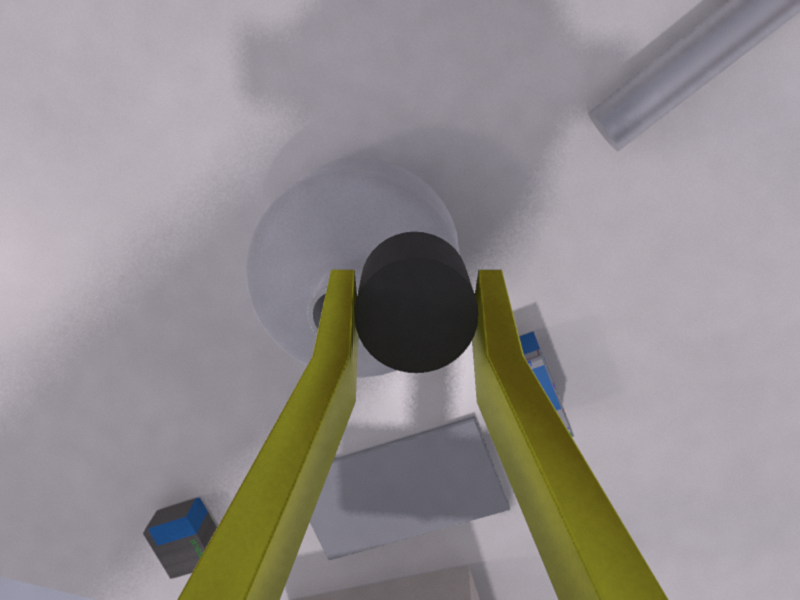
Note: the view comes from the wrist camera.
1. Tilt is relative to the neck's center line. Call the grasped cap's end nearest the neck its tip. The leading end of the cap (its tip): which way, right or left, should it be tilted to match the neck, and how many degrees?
Right, 3°

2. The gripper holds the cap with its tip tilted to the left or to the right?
The tip is tilted to the left.

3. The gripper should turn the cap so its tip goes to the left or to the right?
So the tip goes to the right.

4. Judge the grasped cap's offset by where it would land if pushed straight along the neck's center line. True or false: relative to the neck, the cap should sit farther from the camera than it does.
True

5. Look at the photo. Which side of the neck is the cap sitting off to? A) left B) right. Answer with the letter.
B

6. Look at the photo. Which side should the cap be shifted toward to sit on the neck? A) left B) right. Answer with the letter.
A
